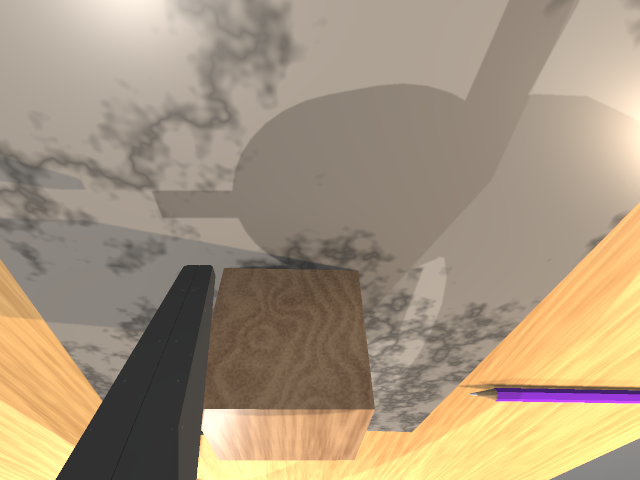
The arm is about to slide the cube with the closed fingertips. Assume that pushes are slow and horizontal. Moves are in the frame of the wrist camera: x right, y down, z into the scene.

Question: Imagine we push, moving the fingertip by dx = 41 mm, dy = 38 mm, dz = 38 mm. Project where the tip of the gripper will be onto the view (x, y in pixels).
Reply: [324, 347]

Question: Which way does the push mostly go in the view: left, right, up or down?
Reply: right

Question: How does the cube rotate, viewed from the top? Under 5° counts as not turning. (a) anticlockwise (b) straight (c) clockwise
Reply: c
